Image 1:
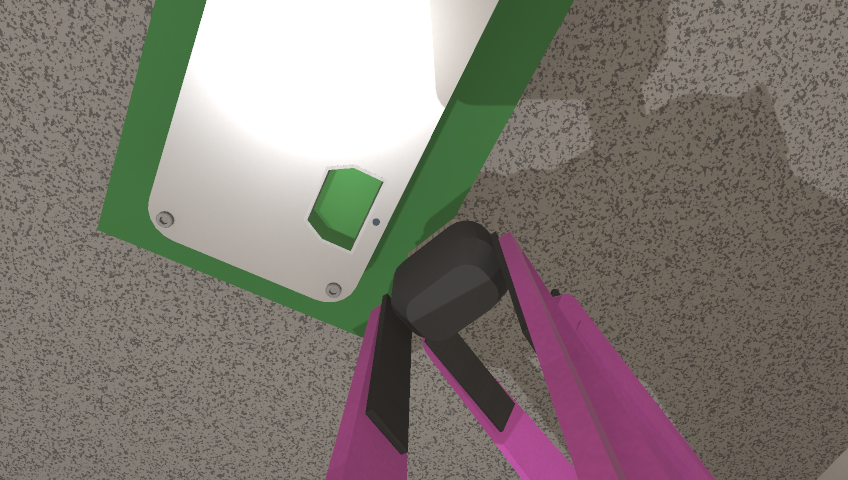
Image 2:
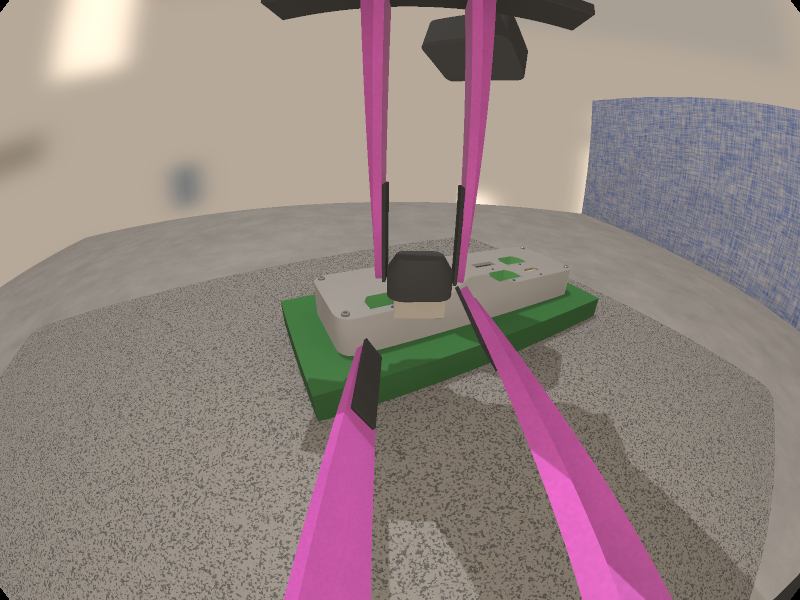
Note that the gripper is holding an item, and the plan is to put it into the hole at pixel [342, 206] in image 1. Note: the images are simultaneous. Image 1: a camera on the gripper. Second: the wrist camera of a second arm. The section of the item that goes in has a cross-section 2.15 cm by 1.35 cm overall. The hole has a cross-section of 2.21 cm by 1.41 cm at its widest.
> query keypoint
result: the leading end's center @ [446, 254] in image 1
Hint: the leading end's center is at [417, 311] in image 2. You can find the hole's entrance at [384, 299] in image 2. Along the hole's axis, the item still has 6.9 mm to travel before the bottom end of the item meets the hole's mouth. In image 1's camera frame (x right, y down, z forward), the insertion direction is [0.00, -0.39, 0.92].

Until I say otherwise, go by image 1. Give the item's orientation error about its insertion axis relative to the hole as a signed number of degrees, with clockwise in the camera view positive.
24°

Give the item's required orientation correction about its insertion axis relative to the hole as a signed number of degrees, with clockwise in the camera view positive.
-24°

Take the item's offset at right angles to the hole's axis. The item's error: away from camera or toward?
Away from the camera.

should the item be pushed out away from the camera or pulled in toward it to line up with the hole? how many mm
pulled in toward the camera, 6 mm

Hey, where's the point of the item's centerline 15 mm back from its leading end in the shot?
[449, 280]

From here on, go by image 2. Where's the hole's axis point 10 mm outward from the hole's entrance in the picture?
[384, 281]

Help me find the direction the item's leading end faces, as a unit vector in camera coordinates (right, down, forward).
[-0.02, 0.89, 0.45]

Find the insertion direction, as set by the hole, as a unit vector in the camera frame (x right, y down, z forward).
[-0.02, 0.89, 0.45]

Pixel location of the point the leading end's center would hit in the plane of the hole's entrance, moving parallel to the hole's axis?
[416, 324]

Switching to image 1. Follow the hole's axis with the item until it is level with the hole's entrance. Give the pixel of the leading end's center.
[445, 243]
